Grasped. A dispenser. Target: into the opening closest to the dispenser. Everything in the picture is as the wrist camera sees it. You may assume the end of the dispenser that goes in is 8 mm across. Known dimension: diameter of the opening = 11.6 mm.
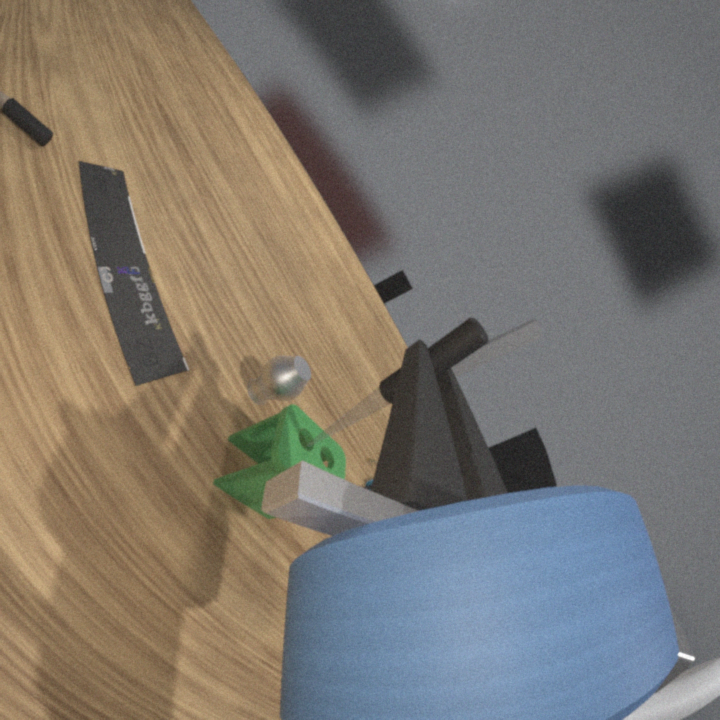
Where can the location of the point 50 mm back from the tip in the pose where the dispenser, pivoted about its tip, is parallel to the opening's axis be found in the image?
(406, 405)
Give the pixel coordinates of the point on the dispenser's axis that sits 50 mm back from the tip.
(389, 391)
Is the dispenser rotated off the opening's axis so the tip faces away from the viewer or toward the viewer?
away
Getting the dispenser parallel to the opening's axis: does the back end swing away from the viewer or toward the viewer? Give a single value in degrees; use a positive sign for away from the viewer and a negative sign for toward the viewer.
10
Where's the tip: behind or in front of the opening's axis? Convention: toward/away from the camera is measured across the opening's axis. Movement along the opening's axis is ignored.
in front
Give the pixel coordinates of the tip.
(308, 445)
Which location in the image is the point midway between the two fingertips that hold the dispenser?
(428, 356)
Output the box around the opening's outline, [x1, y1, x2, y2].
[298, 427, 314, 451]
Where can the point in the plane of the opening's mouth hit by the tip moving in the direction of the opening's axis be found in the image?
(305, 446)
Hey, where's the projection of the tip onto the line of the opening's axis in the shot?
(309, 438)
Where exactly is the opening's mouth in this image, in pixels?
(306, 439)
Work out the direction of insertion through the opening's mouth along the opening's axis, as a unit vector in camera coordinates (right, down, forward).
[-0.84, 0.41, 0.34]
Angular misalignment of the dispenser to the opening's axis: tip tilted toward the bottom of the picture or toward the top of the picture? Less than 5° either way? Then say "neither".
down
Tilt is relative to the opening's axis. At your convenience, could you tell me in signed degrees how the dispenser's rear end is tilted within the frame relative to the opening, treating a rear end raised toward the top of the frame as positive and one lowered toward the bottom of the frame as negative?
+9°
